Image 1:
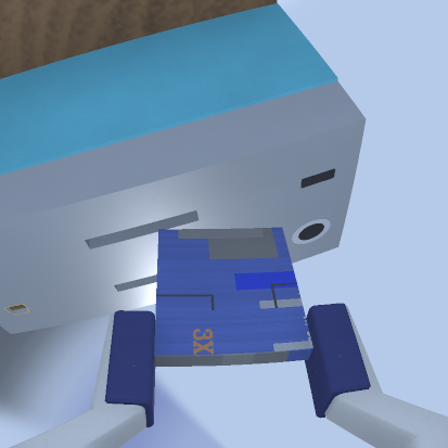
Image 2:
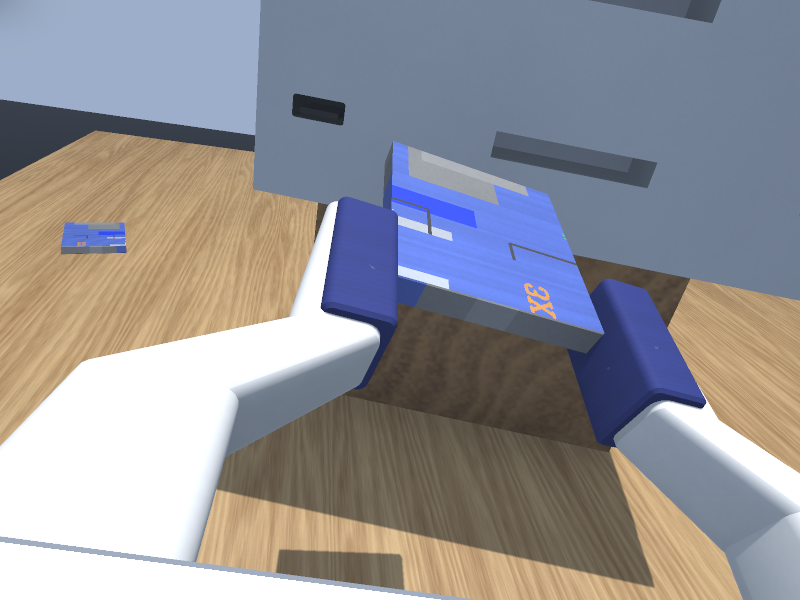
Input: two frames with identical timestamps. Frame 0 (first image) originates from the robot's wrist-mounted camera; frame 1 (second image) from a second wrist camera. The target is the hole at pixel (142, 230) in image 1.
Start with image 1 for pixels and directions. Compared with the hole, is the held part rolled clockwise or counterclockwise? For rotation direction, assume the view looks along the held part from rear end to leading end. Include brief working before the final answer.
Across its leading end, its midline runs from [158, 235] to [280, 233]
Matched to the hole, that would run from [160, 243] to [281, 224]
So it's rolled about 11° clockwise
Answer: clockwise
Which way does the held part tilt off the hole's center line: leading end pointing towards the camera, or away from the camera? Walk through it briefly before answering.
If it were straight, the held part would be seen about 59° from end-on
It's seen about 44° from end-on
Its rear end leans 59 - 44 = 15° towards the camera, so its leading end points away from the camera
Answer: away
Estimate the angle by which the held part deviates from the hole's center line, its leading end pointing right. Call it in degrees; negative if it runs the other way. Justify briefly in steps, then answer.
Leading end at [220, 234]
30 mm back along its center line: [229, 314]
If it were straight, that would be at [250, 324]
The difference has a component of 19.4 px left
At about 3.87 px/mm, that's 19.4 / 3.87 = 5.0 mm
Its rear end leans asin(5.0 / 30) = 10° that way, so its leading end points right
Answer: 10
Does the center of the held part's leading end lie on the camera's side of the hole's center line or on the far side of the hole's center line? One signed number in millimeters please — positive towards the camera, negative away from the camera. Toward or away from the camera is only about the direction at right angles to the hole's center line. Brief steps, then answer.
Image 1: leading end at [220, 234], hole at [142, 230]
Image 2: leading end at [468, 178], hole at [572, 159]
Let g be the gap along the axis, d the offset away from image 1's camera, and s the offset to the right in image 1
s ≈ 23.4 mm
In image 1 it looks 6.1 mm out along the axis: 0.83 g + 0.56 d - 0.05 s = 6.1
In image 2 it looks -18.1 mm across the axis (right is positive): 0.85 d - 0.53 s = -18.1
Solving: g = 13.3 mm, d = -6.7 mm
Answer: 6.7
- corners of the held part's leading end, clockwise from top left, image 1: [158, 228], [282, 226], [279, 239], [159, 241]
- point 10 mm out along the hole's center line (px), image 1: [147, 256]
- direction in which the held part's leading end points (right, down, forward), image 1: [0.00, -0.49, 0.87]
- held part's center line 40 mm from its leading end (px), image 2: [492, 301]
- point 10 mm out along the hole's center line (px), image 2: [580, 168]
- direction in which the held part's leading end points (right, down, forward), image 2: [0.00, -0.67, 0.74]
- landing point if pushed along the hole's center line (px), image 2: [468, 166]
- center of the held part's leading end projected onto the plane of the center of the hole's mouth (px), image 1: [209, 200]
